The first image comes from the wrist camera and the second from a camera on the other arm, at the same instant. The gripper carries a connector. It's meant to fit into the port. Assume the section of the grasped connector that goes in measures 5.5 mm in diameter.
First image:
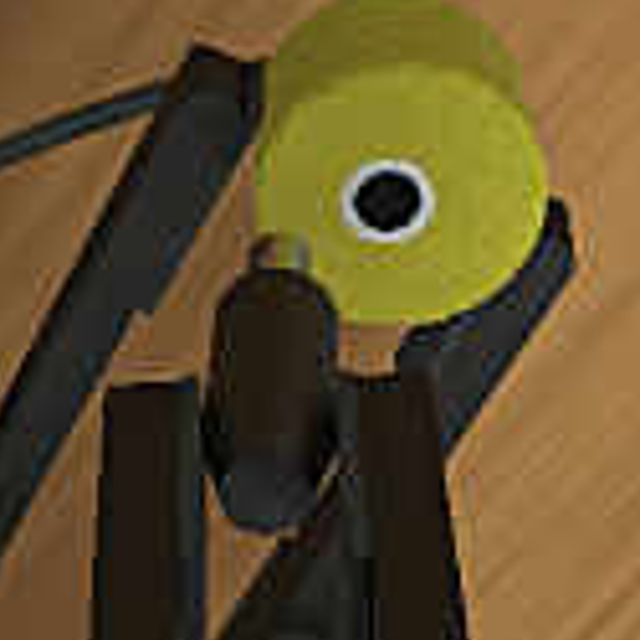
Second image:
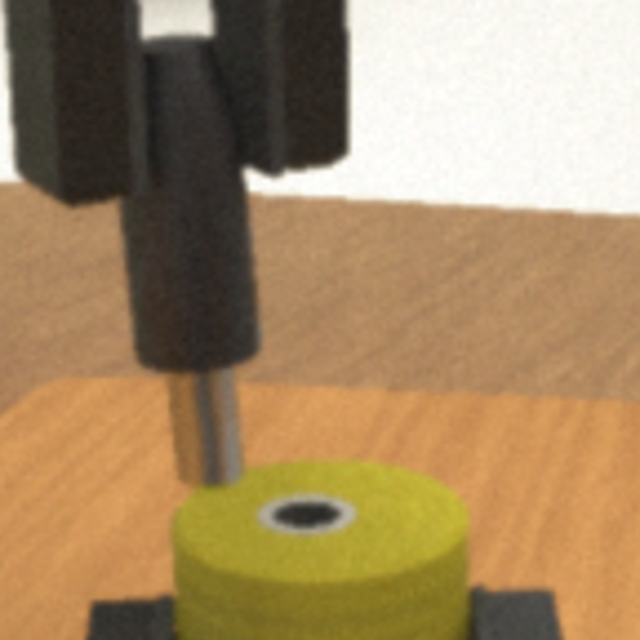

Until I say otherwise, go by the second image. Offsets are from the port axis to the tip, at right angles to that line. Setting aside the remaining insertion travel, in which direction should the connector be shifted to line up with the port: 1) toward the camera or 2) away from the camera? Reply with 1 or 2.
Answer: 2

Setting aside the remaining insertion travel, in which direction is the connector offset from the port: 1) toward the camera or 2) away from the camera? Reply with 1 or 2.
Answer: 1

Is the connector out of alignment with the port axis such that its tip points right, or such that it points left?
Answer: Right

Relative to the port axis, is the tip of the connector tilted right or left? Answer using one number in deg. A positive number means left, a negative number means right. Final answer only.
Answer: -3

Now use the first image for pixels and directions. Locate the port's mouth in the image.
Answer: (387, 201)

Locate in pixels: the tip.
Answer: (280, 255)

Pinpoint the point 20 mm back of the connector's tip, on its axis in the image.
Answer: (272, 383)

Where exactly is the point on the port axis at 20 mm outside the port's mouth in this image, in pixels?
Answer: (404, 322)

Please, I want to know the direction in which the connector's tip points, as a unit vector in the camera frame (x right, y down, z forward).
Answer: [0.02, -0.48, 0.88]

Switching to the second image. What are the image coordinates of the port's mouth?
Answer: (306, 515)

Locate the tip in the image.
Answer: (212, 482)

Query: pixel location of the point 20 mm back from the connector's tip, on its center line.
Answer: (187, 239)

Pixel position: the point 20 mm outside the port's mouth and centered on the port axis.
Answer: (300, 282)

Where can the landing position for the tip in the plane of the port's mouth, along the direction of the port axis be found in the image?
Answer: (215, 545)

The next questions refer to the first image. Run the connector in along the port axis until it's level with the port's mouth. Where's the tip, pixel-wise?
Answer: (279, 224)
